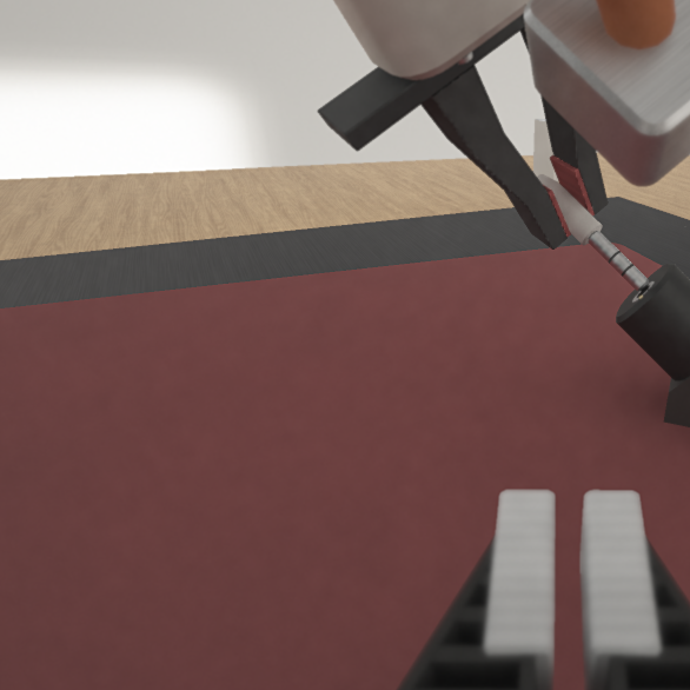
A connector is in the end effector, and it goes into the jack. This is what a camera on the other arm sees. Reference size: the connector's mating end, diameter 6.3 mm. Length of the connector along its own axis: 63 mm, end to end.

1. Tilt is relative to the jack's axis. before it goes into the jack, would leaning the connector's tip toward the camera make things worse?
yes
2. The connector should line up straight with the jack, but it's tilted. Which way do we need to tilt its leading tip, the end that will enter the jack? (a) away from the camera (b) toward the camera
a
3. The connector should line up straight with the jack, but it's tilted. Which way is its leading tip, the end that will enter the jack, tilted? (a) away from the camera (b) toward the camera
b
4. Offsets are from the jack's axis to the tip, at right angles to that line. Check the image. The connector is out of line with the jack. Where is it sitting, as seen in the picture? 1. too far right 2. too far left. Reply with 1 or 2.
1
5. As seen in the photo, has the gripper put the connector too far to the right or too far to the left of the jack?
It has put it too far to the right.
